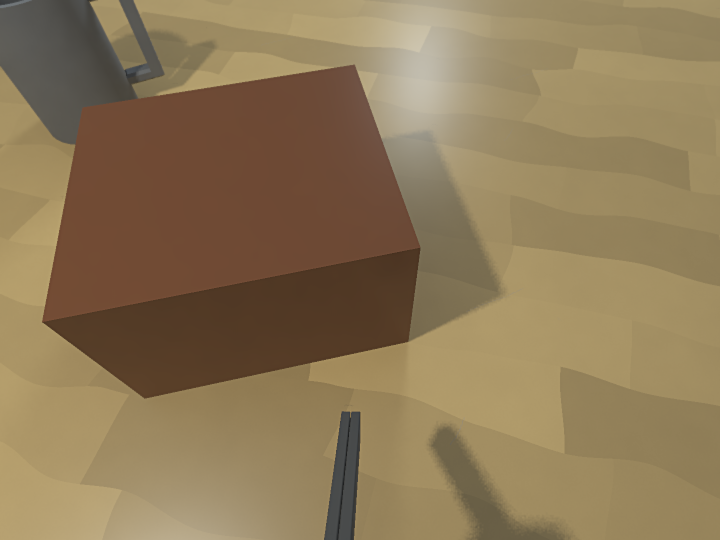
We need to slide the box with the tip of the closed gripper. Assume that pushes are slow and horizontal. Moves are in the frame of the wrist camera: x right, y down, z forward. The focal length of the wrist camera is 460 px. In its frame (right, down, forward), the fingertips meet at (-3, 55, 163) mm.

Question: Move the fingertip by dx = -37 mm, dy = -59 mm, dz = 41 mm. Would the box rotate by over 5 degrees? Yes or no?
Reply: No
